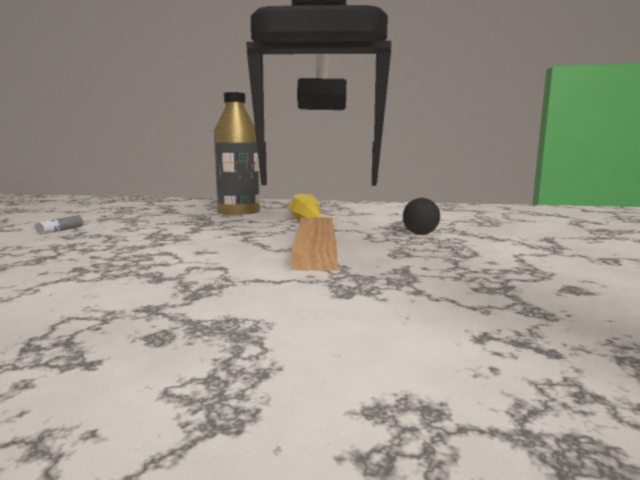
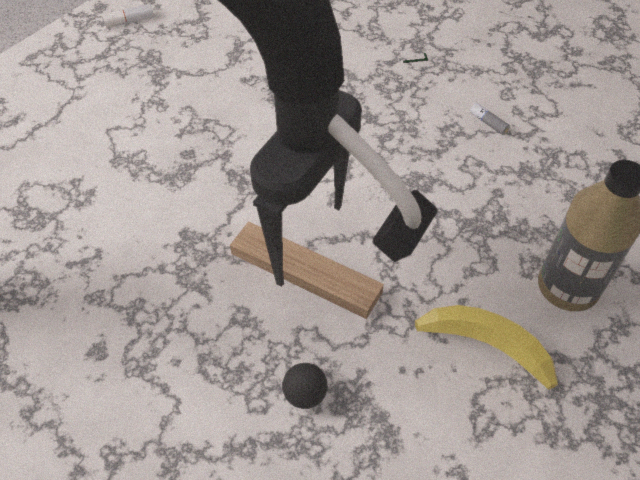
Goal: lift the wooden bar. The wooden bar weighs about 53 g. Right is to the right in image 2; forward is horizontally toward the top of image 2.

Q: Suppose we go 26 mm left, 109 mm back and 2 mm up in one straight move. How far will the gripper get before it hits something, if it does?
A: All the way
